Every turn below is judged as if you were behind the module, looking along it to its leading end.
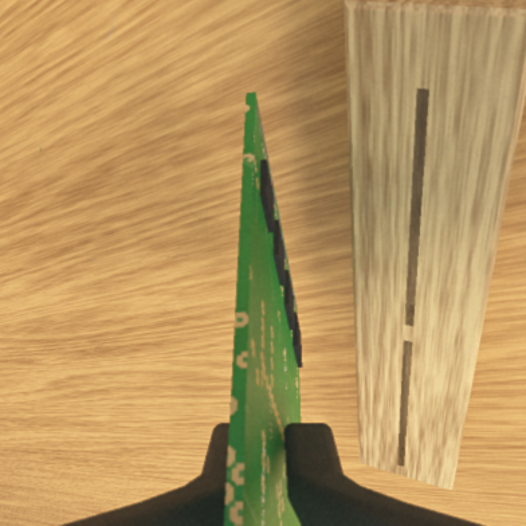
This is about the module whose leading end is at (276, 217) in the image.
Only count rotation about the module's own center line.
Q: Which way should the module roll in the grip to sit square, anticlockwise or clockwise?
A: Clockwise
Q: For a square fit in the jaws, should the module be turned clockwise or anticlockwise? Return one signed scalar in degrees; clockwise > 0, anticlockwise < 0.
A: 8
